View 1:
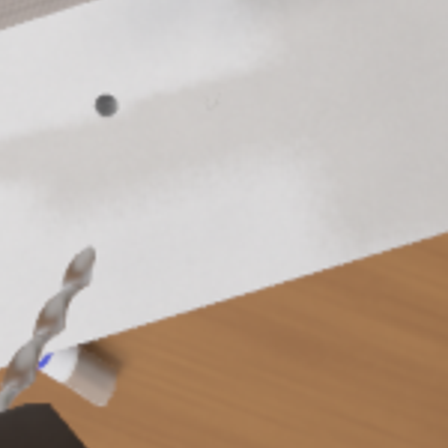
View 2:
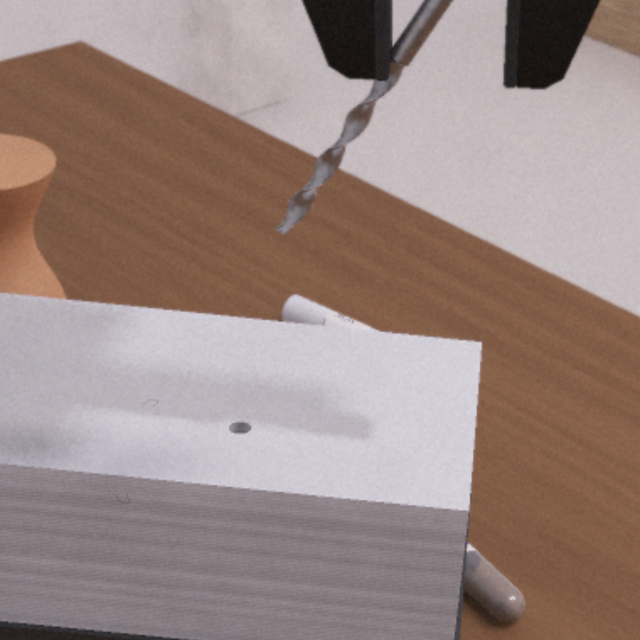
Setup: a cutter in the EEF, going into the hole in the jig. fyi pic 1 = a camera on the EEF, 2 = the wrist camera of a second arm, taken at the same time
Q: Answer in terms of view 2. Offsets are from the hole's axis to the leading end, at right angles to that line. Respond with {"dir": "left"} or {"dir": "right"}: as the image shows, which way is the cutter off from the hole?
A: {"dir": "right"}
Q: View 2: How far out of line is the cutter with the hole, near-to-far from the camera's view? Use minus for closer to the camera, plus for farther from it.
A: -2 mm
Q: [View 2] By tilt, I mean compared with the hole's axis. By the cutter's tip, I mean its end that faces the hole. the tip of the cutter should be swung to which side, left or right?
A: right
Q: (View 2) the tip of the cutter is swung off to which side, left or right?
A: left
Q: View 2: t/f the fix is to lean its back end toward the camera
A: false
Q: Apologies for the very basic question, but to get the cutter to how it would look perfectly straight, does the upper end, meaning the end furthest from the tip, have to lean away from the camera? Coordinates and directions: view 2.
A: Yes
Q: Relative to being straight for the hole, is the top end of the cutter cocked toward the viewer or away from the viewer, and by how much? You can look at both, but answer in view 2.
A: Toward the viewer, 6°
